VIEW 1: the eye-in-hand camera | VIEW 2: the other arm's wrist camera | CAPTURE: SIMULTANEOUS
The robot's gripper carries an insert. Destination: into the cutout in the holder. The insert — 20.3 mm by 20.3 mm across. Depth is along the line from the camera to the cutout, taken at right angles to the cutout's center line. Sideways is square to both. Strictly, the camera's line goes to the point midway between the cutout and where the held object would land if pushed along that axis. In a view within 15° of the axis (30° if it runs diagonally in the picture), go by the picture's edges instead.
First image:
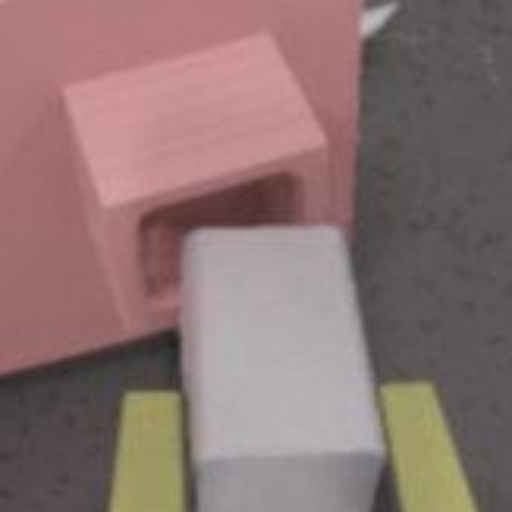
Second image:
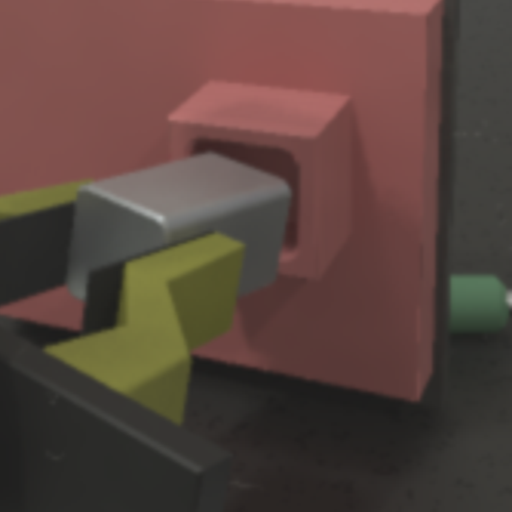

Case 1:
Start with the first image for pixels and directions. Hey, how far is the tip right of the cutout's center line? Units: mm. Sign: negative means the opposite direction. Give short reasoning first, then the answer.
Tip at x=260, y=282, cutout at x=221, y=244
Gap along the axis ≈ 7.8 mm
Pushed straight in, it lands at x=240, y=237
Its miss has a component of 20.1 px right
Scale that way ≈ 7.58 px/mm
Offset = 20.1 / 7.58 = 2.7 mm
Final answer: 2.7

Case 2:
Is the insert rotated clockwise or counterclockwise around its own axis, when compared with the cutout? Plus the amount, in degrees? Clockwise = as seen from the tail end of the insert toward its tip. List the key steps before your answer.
Across its tip, its midline runs from x=187, y=283 to x=333, y=280
Matched to the cutout, that would run from x=187, y=289 to x=334, y=274
So it's rolled about 6° clockwise
Final answer: clockwise, 6°

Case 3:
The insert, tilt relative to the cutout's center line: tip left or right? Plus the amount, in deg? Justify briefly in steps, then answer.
Tip at x=260, y=282
30 mm back along its center line: x=281, y=467
If it were straight, that would be at x=348, y=477
The difference has a component of 56.4 px left
At about 8.94 px/mm, that's 56.4 / 8.94 = 6.3 mm
Its tail end leans asin(6.3 / 30) = 12° that way, so its tip points right
Final answer: right, 12°

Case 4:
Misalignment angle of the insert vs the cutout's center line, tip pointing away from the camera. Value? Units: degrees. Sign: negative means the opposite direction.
14

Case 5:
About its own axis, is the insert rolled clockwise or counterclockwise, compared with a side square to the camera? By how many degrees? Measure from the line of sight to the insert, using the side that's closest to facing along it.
clockwise, 8°

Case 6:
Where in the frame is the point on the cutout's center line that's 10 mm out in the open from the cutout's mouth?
x=246, y=302

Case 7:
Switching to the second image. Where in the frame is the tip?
x=240, y=217

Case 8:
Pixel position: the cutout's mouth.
x=241, y=199

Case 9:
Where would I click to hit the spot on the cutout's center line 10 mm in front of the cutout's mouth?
x=222, y=221

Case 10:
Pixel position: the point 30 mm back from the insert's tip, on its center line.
x=134, y=251

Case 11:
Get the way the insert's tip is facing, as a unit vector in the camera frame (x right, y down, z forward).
[0.67, -0.11, 0.74]

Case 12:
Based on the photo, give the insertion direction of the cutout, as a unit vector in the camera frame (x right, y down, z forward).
[0.45, -0.33, 0.83]

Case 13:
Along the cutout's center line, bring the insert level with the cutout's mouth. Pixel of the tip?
x=255, y=200

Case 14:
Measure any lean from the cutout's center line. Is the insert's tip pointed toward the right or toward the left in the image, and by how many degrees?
Toward the right, 18°

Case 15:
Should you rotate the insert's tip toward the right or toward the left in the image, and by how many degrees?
Toward the left, 18°
